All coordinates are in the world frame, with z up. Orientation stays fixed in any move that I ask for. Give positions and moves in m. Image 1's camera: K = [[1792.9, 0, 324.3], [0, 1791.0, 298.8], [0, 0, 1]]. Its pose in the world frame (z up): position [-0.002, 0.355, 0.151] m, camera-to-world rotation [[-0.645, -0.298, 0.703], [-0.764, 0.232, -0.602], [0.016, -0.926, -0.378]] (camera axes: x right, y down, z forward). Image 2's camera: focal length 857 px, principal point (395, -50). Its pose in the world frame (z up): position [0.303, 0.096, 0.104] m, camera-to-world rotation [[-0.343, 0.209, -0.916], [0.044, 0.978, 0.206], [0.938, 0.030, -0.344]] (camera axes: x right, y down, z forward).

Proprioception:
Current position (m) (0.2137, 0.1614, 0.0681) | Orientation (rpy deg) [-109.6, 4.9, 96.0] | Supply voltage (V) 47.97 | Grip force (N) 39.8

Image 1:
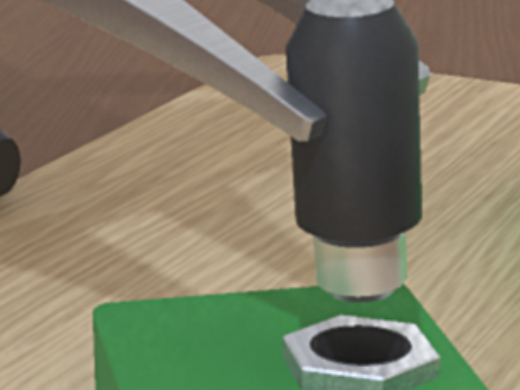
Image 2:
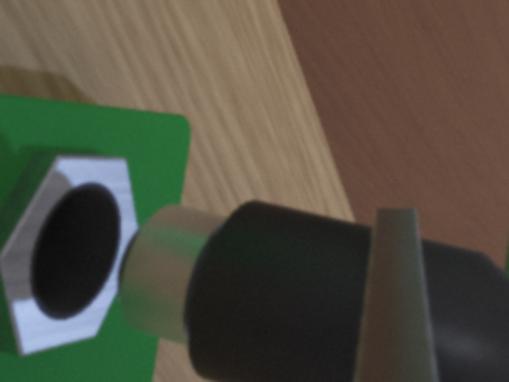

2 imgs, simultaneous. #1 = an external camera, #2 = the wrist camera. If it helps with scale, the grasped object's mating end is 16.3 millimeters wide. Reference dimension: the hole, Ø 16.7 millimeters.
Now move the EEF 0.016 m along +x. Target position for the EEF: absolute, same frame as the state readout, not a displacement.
(0.2297, 0.1614, 0.0681)
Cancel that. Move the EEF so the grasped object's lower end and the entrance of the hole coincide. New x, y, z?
(0.2136, 0.1614, 0.0573)
